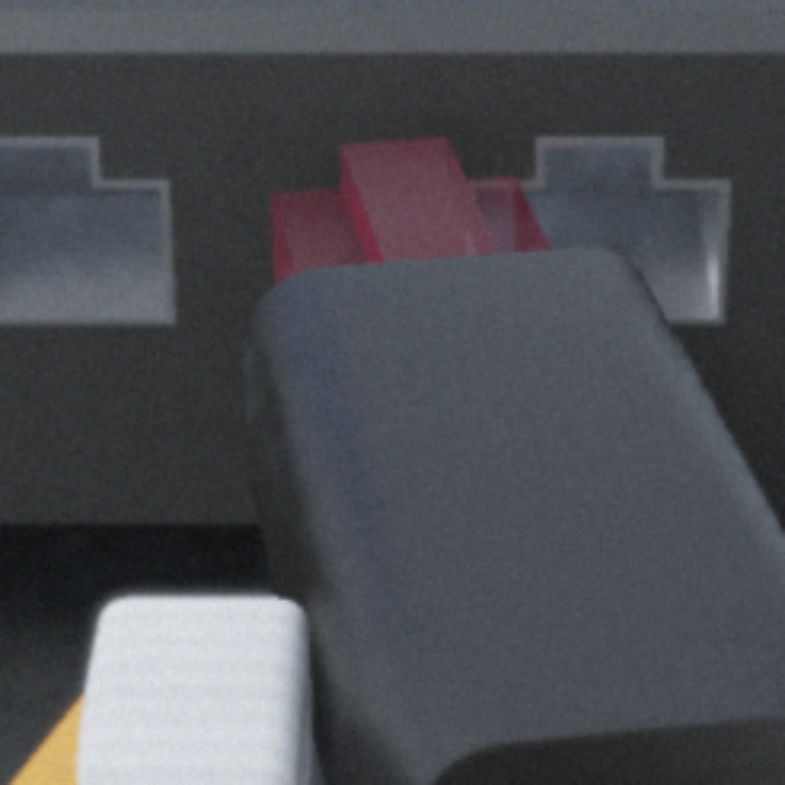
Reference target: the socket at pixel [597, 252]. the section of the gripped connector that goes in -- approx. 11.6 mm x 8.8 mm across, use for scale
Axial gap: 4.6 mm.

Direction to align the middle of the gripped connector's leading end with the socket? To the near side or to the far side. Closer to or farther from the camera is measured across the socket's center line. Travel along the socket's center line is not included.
Far side
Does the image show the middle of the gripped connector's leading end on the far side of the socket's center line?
No
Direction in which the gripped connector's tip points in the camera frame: [-0.18, -0.47, 0.87]
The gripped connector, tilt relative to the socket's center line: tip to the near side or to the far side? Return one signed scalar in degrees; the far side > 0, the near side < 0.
-0.9
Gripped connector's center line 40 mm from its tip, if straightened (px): (372, 700)
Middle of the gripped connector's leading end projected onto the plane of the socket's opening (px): (395, 208)
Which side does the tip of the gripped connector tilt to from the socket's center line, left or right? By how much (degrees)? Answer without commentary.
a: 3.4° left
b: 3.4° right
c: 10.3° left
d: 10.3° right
c
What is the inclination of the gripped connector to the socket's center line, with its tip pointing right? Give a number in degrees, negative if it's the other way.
-10.3
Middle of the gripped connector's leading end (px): (394, 246)
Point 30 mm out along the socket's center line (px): (625, 557)
